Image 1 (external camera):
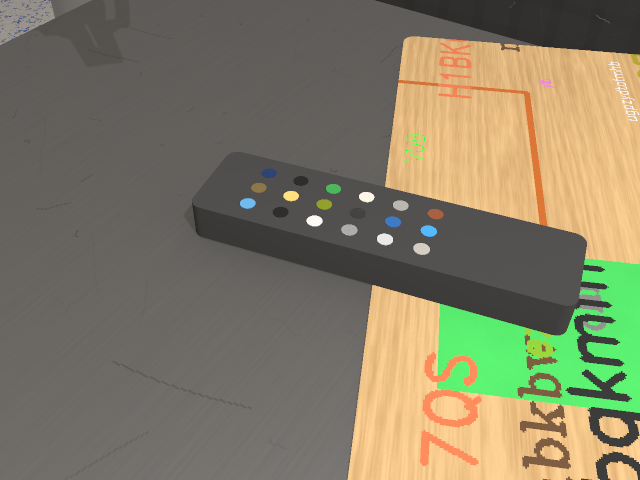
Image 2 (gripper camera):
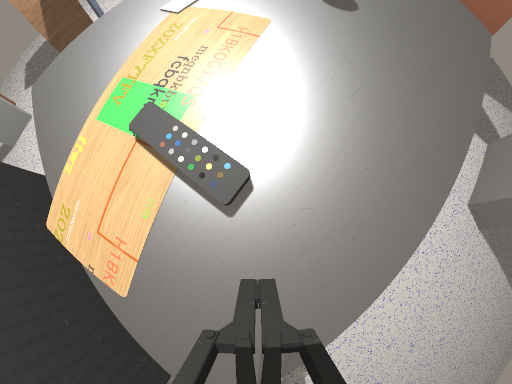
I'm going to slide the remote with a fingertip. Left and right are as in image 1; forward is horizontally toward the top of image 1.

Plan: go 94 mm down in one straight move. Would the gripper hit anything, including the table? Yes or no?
No
